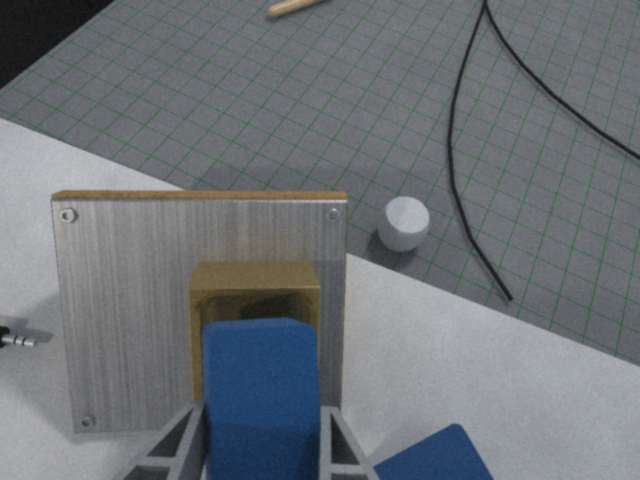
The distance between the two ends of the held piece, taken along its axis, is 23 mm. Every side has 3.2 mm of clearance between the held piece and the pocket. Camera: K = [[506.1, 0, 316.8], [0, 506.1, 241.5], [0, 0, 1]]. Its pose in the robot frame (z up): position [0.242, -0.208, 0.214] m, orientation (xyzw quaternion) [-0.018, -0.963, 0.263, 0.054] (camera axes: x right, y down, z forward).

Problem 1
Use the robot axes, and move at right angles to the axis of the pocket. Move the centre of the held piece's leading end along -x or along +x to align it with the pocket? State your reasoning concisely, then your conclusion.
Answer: Move right ≈ 1.0 mm, along [-1.00, 0.02, -0.02]
Move farther from the camera ≈ -0.8 mm, along [0.02, 0.72, -0.69]
x: 1.0 × -1.0 + -0.8 × 0.02 = -1.0 mm
So: -x

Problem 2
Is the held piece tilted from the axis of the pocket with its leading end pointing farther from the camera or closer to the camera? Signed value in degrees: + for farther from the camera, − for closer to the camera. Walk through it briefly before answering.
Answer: Leading end at (252, 403)
20 mm back along its center line: (264, 421)
If it were straight, that would be at (251, 445)
The difference has a component of 20.4 px closer to the camera
At about 3.45 px/mm, that's 20.4 / 3.45 = 5.9 mm
Its rear end leans asin(5.9 / 20) = 17° that way, so its leading end points farther from the camera
So: 17

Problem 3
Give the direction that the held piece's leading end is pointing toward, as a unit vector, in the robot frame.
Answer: [0.18, -0.44, -0.88]

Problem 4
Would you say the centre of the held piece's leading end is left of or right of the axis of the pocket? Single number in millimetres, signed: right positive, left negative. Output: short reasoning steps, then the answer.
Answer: Leading end at (252, 403), pocket at (255, 379)
Gap along the axis ≈ 13.1 mm
Pushed straight in, it lands at (252, 381)
Its miss has a component of 3.2 px left
Scale that way ≈ 3.15 px/mm
Offset = 3.2 / 3.15 = 1.0 mm
So: -1.0

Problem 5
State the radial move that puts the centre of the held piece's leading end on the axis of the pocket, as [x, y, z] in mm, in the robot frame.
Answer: [-1.0, -0.6, 0.5]

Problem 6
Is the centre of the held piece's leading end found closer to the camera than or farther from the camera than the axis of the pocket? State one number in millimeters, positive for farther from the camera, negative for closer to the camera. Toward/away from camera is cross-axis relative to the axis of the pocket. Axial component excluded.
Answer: 0.8

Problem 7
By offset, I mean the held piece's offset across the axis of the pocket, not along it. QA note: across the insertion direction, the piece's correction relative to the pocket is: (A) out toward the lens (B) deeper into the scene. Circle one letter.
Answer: A
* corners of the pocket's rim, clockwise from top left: (198, 297), (311, 295), (308, 452), (203, 457)
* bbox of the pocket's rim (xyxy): [198, 295, 311, 457]
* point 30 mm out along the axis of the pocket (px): (255, 435)
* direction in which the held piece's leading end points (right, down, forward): [-0.29, 0.07, 0.96]
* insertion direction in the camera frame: [-0.11, -0.23, 0.97]
